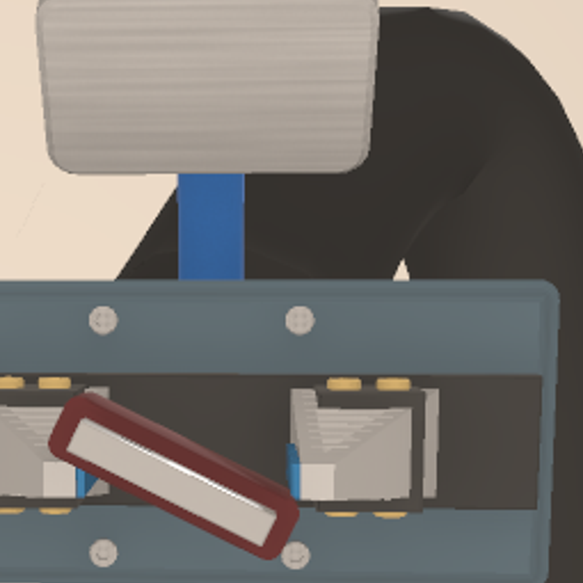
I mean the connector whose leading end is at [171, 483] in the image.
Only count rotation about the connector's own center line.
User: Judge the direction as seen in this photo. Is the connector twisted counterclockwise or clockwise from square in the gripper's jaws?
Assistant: clockwise
